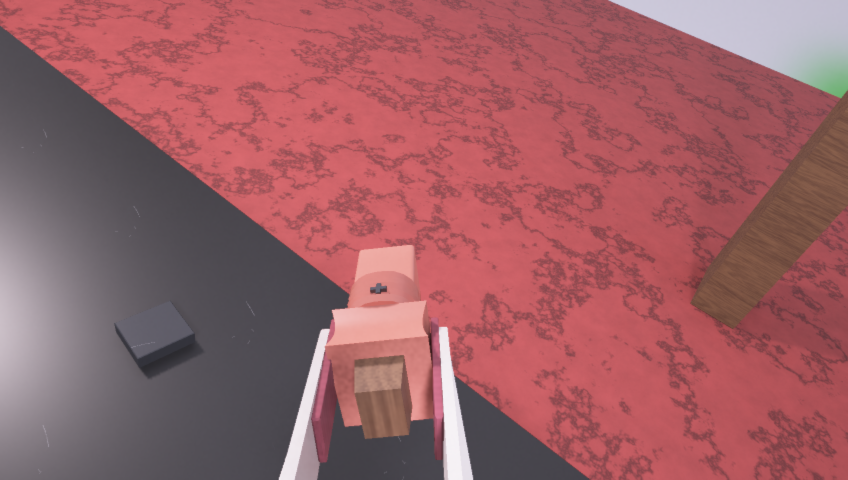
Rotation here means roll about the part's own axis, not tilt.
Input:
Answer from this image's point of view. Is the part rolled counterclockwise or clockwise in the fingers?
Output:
counterclockwise
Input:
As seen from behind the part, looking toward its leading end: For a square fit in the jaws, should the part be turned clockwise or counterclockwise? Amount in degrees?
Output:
5.5° clockwise
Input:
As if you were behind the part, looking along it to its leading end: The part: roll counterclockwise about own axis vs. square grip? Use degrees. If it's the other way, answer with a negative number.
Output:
+5.5
